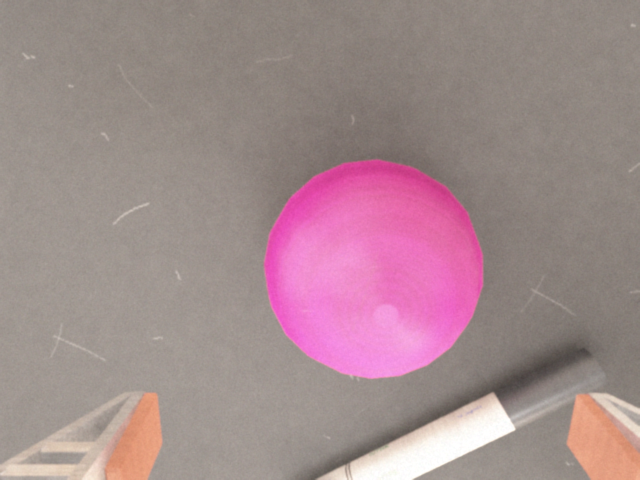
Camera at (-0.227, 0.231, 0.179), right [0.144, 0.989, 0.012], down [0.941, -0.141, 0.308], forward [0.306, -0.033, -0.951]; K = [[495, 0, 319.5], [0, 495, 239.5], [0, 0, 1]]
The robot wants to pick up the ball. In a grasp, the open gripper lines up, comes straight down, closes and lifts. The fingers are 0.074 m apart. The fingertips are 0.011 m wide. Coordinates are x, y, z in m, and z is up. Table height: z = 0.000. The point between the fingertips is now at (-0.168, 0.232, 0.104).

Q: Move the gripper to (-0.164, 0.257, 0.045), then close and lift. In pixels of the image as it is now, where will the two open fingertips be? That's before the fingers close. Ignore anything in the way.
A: (306, 288) and (556, 290)

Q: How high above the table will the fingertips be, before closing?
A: 0.045 m

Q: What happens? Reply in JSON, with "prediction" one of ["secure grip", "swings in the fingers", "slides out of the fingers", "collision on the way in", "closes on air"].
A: {"prediction": "collision on the way in"}

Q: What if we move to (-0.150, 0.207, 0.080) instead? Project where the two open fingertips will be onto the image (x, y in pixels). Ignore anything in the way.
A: (105, 426) and (415, 427)

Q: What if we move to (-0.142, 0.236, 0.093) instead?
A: (222, 479) and (560, 479)

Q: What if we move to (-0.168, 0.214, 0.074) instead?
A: (125, 344) and (433, 345)

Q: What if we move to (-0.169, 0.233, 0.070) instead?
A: (202, 324) and (503, 325)

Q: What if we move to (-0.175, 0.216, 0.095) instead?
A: (81, 365) and (462, 366)

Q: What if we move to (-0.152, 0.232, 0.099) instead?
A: (186, 467) and (557, 467)
